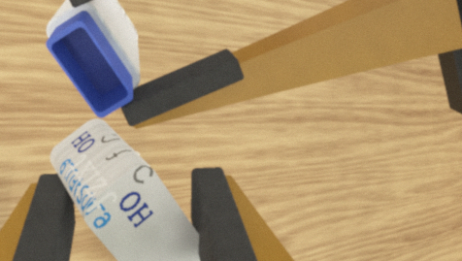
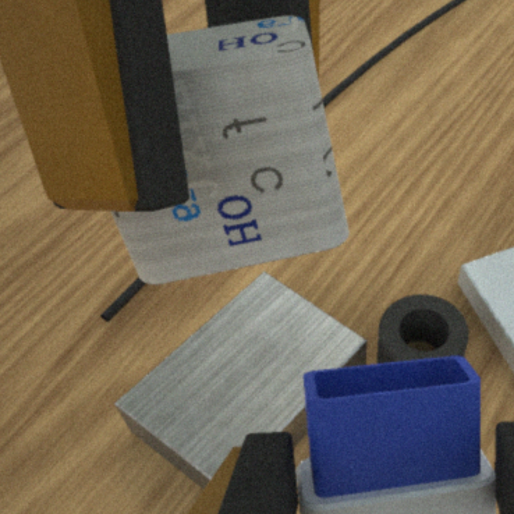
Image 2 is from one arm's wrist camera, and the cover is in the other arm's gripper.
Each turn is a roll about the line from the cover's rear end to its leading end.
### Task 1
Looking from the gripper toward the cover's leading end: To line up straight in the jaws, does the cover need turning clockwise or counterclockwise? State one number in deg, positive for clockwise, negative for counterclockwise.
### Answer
+31

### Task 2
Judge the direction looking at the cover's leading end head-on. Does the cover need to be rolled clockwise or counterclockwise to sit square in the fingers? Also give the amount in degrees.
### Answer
Counterclockwise, 31°

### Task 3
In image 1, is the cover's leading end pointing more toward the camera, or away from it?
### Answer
Away

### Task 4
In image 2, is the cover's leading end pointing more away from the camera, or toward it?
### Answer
Away

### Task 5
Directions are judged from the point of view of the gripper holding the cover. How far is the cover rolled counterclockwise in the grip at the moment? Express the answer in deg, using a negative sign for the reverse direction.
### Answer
+31
